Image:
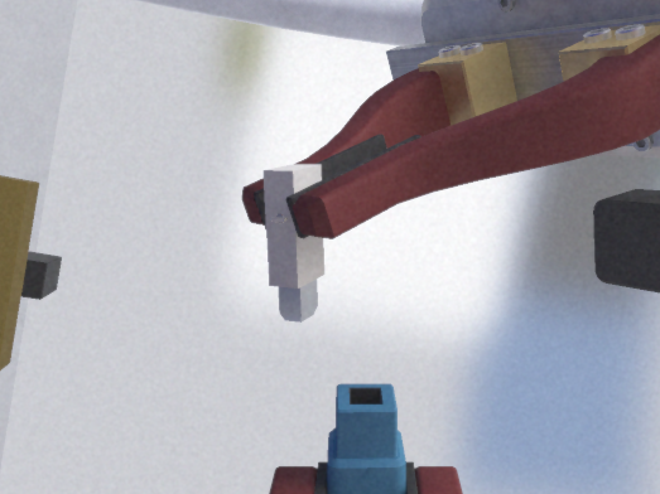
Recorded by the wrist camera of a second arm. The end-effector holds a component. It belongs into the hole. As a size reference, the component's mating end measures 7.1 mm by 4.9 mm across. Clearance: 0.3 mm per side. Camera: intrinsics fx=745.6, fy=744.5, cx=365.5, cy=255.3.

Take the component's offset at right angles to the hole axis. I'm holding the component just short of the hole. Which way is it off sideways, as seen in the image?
Left.
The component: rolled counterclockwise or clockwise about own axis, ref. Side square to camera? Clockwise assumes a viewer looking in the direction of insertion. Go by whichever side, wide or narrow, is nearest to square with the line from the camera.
clockwise
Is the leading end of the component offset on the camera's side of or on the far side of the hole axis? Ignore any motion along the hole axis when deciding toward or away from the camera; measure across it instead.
far side
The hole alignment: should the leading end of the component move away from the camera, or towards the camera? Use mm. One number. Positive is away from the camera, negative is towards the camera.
-19.7
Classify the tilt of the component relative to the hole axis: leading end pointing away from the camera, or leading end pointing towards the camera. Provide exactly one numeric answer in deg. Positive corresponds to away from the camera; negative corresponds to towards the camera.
2
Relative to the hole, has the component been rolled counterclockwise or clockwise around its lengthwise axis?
clockwise
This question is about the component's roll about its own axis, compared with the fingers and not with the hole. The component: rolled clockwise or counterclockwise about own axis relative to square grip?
counterclockwise
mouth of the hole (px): (365, 395)
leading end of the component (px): (299, 317)
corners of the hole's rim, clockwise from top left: (349, 388), (380, 387), (382, 404), (350, 404)
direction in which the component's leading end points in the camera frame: [0.02, 0.98, 0.22]
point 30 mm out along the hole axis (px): (365, 226)
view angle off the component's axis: 73°
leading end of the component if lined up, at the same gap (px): (365, 347)
